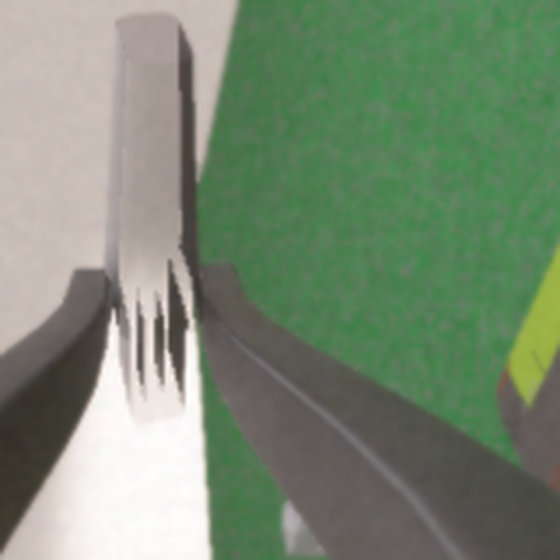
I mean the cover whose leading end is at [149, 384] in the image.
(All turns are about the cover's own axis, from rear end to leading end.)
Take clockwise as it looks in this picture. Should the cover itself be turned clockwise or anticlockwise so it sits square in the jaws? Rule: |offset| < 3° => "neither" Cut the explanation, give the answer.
clockwise
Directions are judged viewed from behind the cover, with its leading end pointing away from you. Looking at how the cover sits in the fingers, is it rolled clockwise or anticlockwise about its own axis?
anticlockwise
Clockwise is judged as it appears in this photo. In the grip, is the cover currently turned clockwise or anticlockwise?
anticlockwise
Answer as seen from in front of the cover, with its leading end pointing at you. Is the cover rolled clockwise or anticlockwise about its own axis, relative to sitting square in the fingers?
clockwise
